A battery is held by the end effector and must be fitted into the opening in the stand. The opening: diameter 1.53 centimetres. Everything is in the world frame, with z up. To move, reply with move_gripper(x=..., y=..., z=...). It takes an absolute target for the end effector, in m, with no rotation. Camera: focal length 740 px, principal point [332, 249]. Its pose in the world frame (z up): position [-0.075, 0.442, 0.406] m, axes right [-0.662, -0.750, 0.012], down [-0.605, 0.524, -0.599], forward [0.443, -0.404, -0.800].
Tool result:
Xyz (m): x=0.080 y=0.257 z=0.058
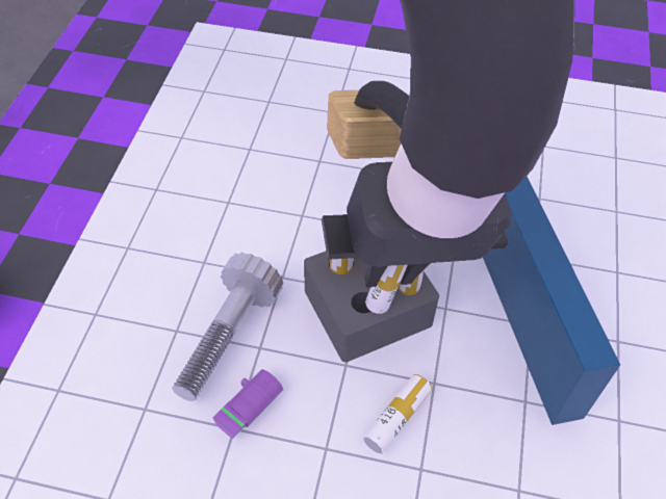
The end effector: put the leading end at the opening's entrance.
move_gripper(x=0.087, y=0.262, z=0.057)
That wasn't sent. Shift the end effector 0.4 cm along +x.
move_gripper(x=0.084, y=0.257, z=0.058)
